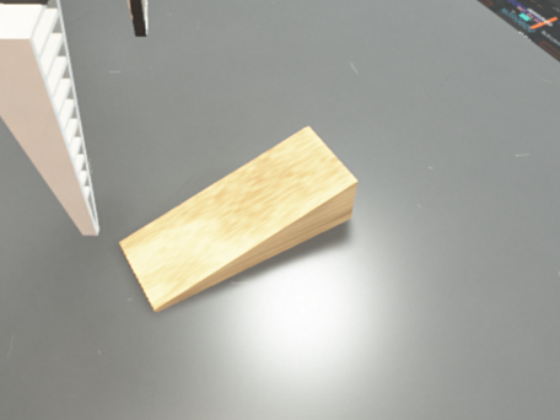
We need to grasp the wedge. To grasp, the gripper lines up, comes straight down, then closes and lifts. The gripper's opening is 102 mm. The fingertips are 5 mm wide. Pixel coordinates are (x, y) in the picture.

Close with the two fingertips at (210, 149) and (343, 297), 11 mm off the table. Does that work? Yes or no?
Yes
